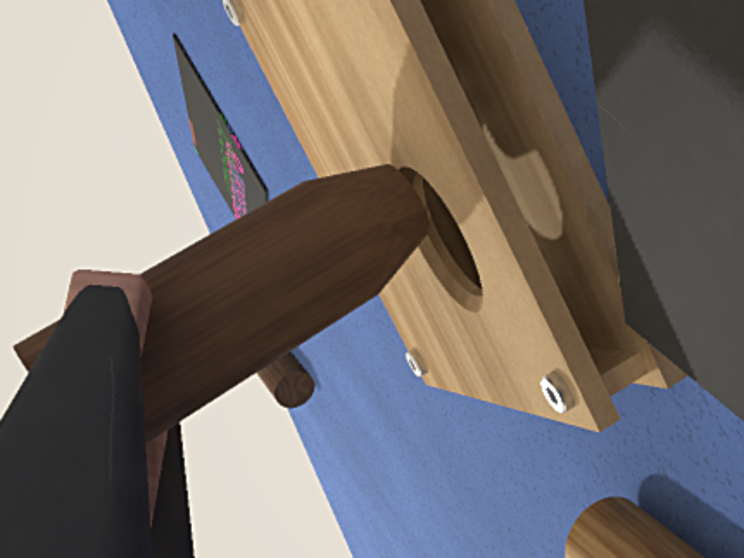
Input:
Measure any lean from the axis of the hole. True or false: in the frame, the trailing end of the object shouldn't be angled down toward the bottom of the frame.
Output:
True
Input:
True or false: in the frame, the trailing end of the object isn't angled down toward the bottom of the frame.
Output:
False
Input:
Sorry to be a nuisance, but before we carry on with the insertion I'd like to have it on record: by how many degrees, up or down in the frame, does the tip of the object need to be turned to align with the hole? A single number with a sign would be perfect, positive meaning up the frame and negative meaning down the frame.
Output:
-5°
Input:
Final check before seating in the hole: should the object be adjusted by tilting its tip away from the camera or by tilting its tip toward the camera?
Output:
It should be adjusted by tilting its tip 2° toward the camera.
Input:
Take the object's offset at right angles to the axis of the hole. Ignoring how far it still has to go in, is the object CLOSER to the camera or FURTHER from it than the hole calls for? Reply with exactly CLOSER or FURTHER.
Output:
FURTHER
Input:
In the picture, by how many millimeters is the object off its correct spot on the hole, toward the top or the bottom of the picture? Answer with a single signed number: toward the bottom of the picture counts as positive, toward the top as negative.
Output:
-7.1 mm
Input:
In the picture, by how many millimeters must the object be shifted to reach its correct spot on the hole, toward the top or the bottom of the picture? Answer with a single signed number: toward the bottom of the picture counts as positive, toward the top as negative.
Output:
+7.1 mm
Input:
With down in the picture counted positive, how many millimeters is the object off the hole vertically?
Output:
-7.1 mm
